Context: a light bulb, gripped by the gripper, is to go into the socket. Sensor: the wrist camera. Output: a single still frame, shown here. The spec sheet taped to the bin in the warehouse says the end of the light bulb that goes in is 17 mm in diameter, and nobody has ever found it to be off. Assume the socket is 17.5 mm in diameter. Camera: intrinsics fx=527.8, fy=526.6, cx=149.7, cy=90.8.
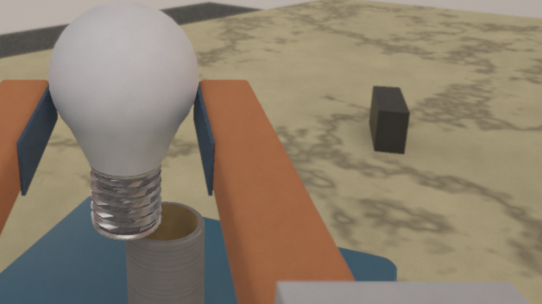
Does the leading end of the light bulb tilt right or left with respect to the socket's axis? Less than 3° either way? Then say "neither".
neither

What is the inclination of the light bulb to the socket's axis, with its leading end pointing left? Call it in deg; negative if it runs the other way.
1.4
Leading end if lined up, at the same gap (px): (164, 202)
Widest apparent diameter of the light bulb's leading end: 64 px
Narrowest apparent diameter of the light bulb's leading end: 36 px

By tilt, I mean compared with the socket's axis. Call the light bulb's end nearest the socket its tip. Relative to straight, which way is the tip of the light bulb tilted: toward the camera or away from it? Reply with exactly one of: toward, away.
away

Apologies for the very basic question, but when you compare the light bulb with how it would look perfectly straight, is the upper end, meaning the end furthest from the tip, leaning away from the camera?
No
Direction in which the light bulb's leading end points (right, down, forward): [0.00, 0.94, 0.34]

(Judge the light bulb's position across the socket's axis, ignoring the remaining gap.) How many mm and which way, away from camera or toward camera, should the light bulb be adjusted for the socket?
8 mm away from the camera.

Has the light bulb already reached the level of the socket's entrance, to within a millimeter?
No
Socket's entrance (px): (164, 221)
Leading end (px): (126, 221)
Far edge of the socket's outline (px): (162, 203)
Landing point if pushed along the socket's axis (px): (127, 240)
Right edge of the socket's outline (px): (198, 219)
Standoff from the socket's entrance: 5 mm
